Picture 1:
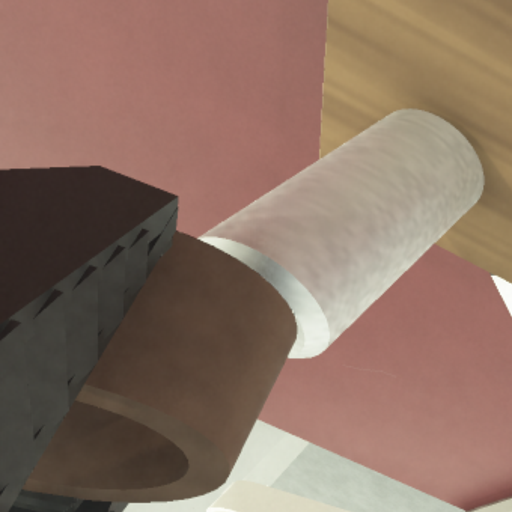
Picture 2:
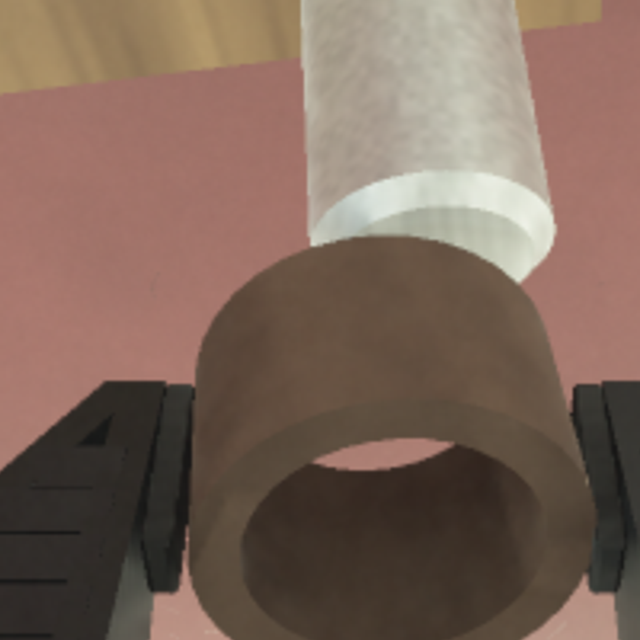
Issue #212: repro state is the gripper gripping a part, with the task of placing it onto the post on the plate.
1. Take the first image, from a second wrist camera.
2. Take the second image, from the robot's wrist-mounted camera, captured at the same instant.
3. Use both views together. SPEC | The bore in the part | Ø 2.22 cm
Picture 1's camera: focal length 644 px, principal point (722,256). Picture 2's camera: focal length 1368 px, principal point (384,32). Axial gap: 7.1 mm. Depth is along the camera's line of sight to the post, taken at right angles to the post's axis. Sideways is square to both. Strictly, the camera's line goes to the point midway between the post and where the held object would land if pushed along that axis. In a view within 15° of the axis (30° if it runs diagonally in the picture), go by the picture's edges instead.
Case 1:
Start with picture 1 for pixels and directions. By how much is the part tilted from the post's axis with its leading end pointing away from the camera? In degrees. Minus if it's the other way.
6
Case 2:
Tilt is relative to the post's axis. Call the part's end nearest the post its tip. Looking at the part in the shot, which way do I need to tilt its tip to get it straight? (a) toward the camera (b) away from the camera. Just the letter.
a
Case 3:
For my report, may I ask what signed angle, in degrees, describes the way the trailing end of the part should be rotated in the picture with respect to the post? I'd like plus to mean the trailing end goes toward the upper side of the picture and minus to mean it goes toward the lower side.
+18°
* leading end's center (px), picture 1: (155,299)
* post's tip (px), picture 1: (244,311)
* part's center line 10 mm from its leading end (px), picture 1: (103,373)
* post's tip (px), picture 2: (435,263)
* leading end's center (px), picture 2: (374,374)
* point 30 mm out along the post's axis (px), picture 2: (475,633)
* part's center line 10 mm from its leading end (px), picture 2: (384,466)
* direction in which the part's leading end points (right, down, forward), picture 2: [-0.09, -0.49, 0.87]
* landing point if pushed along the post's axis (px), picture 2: (369,300)
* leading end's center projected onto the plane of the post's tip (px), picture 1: (207,263)
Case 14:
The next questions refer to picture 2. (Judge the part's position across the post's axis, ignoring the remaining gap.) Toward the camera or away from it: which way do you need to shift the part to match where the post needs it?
Toward
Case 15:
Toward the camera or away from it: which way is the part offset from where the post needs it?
Away
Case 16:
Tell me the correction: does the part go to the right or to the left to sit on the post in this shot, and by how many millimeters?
To the right, 5.9 millimeters
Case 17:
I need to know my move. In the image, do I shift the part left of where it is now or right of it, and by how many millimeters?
Right of it, 5.9 mm
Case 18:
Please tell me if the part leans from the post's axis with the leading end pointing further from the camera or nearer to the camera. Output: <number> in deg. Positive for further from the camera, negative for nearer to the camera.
19
